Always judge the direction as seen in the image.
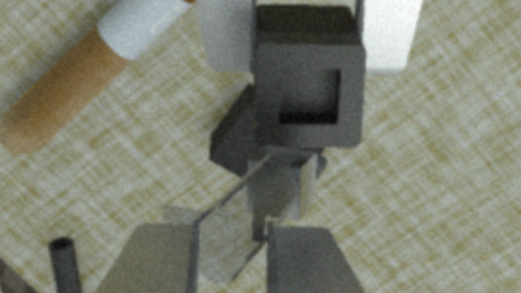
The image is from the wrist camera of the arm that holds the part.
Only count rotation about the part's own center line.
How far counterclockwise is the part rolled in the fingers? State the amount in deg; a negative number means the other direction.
-1
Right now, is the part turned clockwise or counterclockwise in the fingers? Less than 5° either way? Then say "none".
none
